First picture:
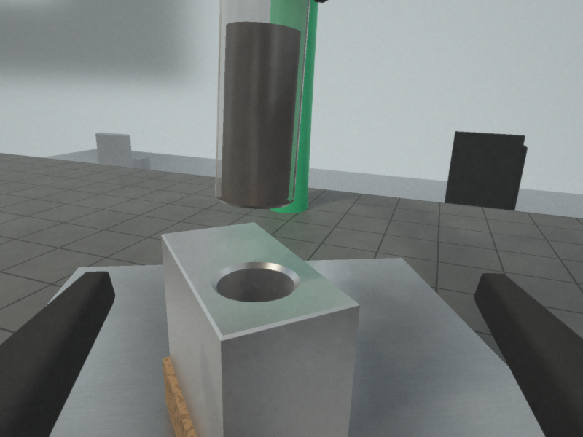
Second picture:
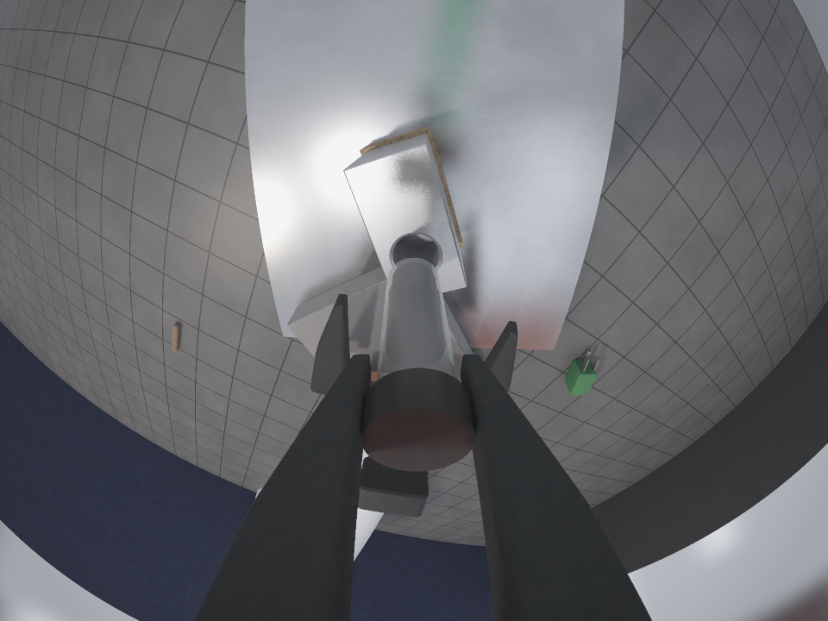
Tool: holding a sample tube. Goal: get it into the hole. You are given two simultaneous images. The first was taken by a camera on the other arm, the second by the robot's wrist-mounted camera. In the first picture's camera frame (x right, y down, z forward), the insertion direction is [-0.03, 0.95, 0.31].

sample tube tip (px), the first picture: (254, 200)
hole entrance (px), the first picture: (256, 280)
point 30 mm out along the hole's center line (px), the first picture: (256, 189)
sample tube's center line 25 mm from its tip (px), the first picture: (259, 115)
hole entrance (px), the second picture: (416, 257)
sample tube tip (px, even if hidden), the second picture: (413, 280)
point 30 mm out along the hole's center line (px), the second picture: (413, 286)
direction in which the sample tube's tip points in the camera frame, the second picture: [-0.02, -0.54, 0.84]
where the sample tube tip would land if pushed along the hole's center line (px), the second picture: (415, 255)
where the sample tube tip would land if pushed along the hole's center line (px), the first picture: (254, 278)
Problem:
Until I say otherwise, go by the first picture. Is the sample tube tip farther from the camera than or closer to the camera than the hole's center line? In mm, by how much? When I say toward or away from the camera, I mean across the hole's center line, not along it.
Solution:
0.8 mm farther
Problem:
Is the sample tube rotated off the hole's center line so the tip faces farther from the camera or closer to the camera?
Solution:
closer
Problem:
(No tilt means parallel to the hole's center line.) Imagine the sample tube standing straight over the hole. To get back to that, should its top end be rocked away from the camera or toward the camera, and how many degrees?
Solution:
Toward the camera, 2 degrees.
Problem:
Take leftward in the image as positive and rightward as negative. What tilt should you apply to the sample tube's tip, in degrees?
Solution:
-3°
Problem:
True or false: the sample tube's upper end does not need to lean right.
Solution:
true
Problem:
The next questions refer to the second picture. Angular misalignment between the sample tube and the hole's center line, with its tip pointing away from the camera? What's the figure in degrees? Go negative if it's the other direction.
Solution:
2
